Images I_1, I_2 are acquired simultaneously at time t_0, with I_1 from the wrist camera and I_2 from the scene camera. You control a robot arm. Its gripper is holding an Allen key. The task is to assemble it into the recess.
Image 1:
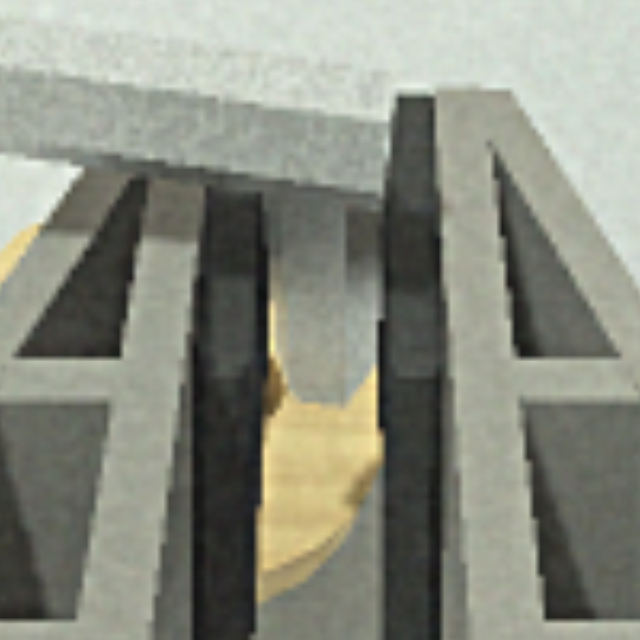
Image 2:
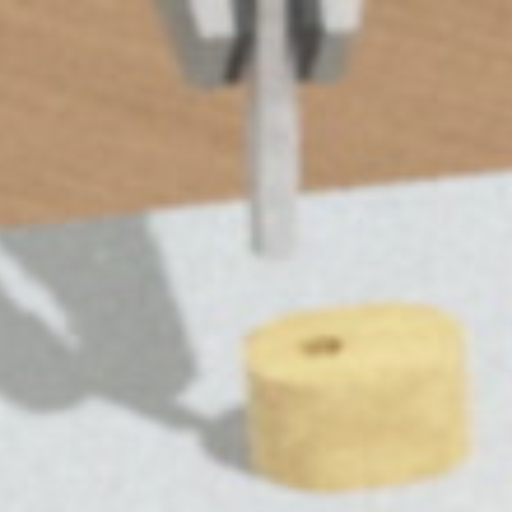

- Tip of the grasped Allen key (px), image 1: x=325, y=357
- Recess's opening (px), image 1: x=236, y=387
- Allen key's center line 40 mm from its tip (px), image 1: x=321, y=117
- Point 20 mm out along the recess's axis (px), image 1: x=255, y=297
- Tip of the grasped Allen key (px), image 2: x=274, y=253
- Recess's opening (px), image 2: x=320, y=346
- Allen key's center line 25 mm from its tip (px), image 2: x=269, y=7
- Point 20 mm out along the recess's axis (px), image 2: x=304, y=157
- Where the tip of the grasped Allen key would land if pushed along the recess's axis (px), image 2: x=282, y=348
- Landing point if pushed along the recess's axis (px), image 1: x=311, y=400
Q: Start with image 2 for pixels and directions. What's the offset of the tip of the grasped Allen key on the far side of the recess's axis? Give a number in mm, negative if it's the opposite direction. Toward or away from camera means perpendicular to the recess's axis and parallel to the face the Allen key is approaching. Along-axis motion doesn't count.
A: 0.0
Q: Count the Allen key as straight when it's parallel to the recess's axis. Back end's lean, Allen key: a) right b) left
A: a
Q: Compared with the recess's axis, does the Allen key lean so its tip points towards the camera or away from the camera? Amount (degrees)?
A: Towards, 1°
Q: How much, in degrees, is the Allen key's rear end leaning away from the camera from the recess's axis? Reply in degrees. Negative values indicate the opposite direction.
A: 1
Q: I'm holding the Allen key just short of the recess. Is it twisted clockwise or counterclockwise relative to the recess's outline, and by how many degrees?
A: Clockwise, 6 degrees.
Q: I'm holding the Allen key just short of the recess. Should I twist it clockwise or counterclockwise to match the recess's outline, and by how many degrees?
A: Counterclockwise, 6 degrees.
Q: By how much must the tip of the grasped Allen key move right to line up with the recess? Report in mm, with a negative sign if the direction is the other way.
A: 3.7
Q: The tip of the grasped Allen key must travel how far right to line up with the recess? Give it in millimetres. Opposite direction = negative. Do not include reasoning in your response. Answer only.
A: 3.7
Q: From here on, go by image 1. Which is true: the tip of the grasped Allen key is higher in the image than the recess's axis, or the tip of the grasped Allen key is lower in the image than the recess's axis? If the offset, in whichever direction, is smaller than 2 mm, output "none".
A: none
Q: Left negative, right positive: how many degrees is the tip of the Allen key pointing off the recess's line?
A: 4°
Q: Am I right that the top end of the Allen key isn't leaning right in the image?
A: Yes
